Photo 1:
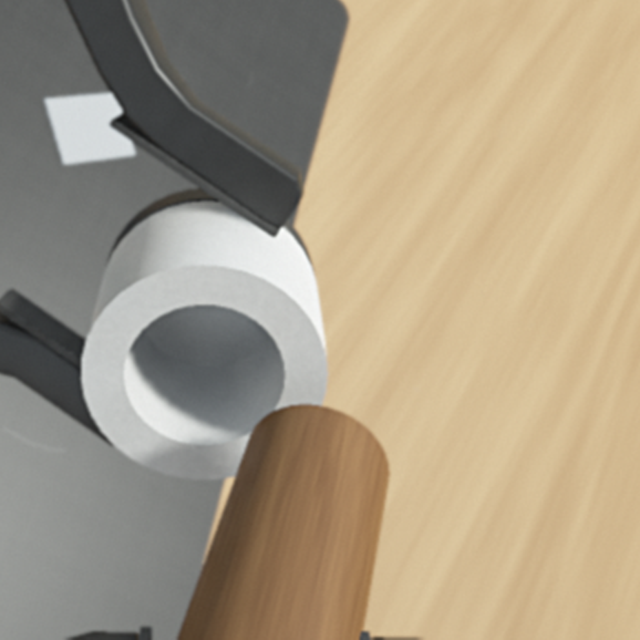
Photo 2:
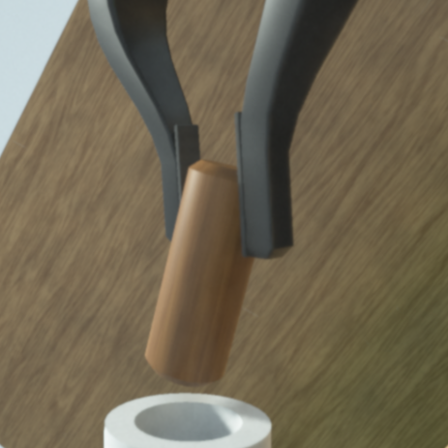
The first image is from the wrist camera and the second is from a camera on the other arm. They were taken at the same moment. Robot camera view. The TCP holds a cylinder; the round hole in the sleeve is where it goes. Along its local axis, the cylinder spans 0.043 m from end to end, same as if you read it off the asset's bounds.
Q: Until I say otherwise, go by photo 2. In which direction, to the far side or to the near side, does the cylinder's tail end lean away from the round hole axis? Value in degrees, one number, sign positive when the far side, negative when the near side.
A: -10

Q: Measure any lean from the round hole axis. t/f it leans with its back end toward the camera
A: true

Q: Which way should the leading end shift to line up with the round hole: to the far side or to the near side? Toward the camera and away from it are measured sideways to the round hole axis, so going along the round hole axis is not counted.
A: near side

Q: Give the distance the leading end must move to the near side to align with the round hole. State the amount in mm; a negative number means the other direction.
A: 15.3

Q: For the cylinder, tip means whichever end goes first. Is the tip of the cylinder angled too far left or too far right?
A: Too far left

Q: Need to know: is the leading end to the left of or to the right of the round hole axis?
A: left
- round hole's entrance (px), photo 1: (204, 376)
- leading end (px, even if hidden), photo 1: (320, 451)
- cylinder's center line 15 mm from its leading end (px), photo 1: (294, 550)
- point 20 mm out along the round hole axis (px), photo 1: (198, 488)
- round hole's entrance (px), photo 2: (188, 419)
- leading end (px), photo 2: (182, 371)
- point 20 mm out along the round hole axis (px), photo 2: (190, 306)
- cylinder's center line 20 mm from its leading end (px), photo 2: (205, 278)
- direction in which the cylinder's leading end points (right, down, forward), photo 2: [-0.23, 0.96, 0.15]
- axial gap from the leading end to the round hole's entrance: 4.3 mm
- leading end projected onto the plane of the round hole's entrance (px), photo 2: (182, 392)
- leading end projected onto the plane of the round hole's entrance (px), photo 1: (317, 429)

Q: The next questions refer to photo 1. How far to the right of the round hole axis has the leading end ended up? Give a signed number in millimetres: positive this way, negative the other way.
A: 13.2

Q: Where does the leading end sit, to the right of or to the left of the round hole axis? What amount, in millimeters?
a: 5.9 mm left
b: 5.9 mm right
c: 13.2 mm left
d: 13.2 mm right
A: d
